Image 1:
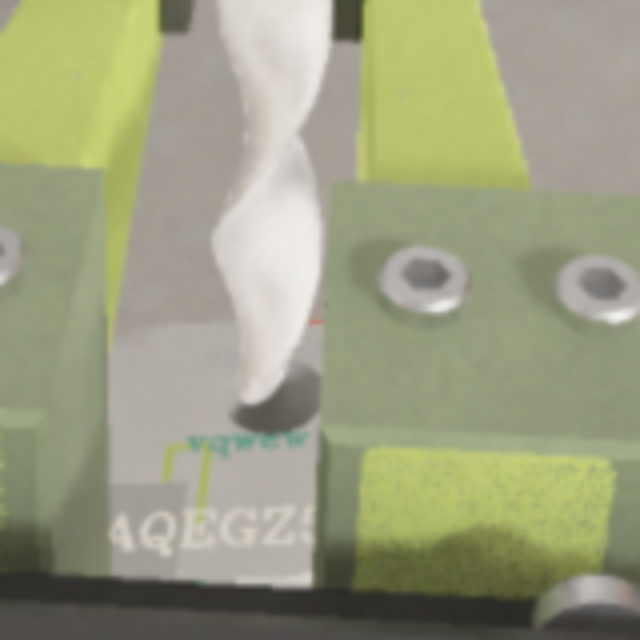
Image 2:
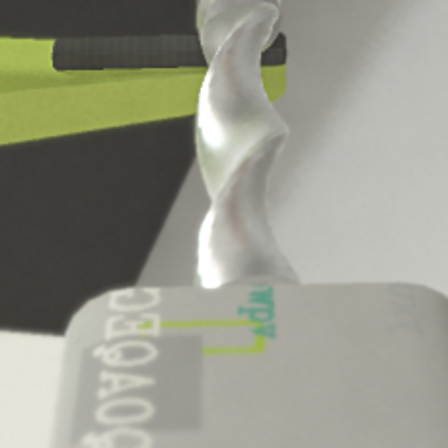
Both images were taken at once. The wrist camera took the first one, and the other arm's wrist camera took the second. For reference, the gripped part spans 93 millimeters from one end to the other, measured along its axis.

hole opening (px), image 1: (275, 395)
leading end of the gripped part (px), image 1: (263, 365)
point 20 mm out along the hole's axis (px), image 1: (255, 244)
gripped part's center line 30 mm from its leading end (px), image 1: (271, 115)
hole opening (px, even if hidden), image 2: (329, 365)
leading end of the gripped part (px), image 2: (248, 296)
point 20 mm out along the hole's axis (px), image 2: (316, 249)
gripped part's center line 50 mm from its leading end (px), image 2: (239, 28)
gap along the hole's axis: 11.0 mm
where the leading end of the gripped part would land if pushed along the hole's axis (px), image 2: (250, 364)
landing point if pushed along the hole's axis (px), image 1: (273, 448)
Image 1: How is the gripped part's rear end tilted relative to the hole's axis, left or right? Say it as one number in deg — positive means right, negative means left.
7.0
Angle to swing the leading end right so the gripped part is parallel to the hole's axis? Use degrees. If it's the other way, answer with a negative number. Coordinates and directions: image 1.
7.0
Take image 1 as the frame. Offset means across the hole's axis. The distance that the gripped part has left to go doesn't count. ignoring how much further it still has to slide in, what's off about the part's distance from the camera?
it's too close
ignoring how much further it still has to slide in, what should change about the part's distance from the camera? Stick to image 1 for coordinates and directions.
make it farther
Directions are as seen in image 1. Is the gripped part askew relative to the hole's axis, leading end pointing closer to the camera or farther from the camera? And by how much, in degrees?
farther, 1.3°
